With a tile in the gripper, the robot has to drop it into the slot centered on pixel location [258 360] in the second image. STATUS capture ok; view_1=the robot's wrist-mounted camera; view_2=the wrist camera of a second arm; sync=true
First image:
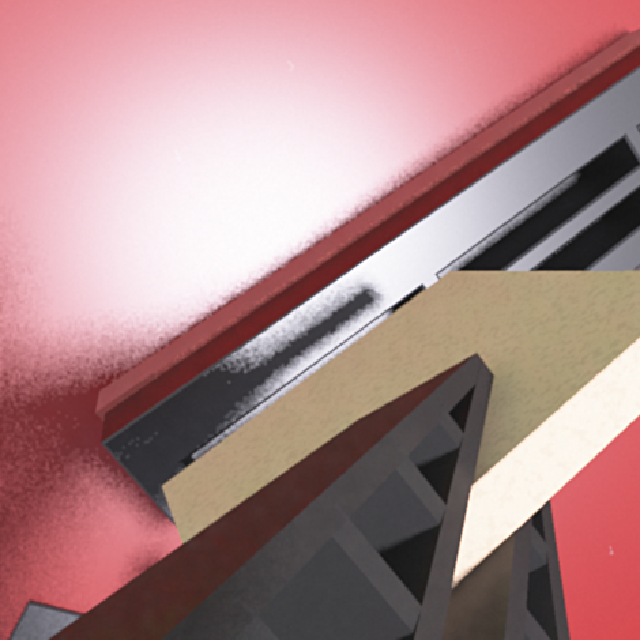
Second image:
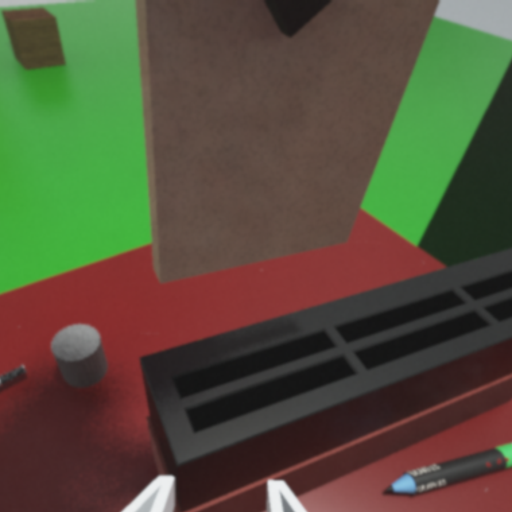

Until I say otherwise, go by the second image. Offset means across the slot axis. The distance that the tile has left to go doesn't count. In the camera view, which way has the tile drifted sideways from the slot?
To the left
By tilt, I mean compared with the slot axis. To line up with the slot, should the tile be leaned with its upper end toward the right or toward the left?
Its upper end should be leaned toward the left.
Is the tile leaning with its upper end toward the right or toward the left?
Its upper end is leaning toward the right.
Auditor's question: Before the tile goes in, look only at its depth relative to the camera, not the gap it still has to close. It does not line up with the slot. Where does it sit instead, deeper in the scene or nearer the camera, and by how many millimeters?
Deeper in the scene, 5.3 mm
